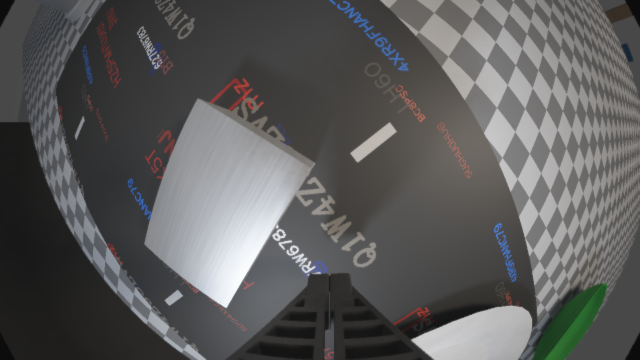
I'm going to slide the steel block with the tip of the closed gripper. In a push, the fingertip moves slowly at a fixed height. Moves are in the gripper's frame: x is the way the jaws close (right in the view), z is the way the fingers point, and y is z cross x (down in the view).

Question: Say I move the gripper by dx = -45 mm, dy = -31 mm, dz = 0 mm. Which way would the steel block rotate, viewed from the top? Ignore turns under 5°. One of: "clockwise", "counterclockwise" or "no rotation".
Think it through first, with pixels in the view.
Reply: The push goes from [329, 283] to [233, 224].
In the view, it goes mostly left.
The center of mass is at [221, 206]. Projected to the push's height, it's at [213, 210].
The push's line passes through the center of mass.
Pushing left, through the center of mass, slides it with almost no turn.
Answer: no rotation
